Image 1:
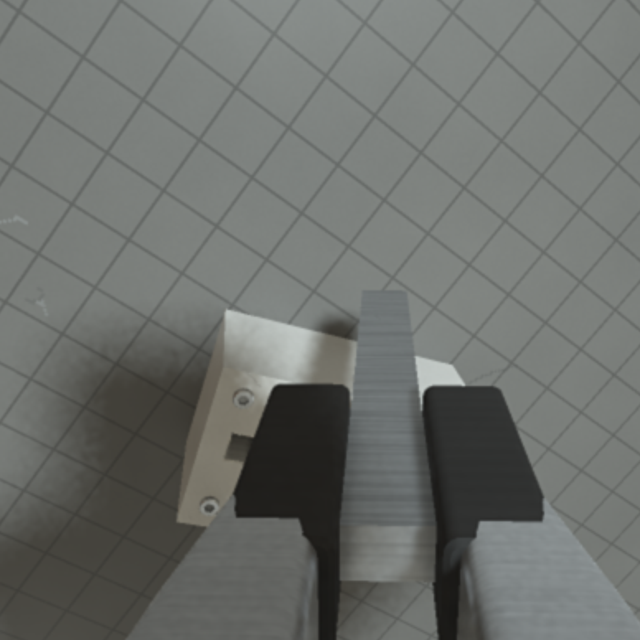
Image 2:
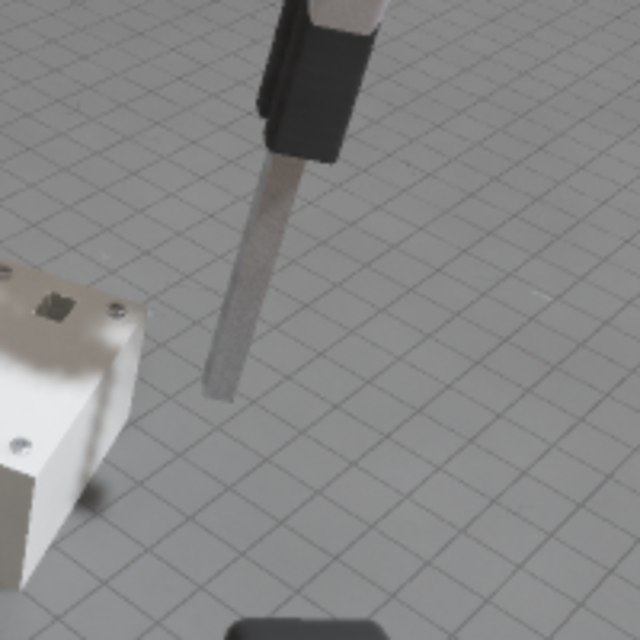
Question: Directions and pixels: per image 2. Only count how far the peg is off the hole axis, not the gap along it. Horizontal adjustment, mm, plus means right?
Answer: -34.2 mm
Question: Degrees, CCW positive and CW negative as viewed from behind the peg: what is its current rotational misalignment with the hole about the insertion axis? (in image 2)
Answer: 18°
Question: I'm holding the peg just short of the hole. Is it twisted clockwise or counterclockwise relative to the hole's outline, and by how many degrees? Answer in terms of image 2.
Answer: Counterclockwise, 18 degrees.
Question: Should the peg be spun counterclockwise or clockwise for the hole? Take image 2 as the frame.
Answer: Clockwise
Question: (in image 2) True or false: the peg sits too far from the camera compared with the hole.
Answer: False
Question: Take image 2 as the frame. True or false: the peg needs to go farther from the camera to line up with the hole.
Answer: True
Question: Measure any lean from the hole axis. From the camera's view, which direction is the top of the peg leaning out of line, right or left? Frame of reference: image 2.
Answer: Right
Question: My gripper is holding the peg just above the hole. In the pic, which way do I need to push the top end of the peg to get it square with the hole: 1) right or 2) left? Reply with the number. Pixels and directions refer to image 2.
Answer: 2
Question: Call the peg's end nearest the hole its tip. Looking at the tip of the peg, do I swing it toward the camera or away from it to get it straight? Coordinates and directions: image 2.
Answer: Away
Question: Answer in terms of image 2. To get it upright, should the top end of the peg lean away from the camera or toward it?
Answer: toward
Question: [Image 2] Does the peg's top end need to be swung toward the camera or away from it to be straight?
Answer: The top end needs to be swung toward the camera.
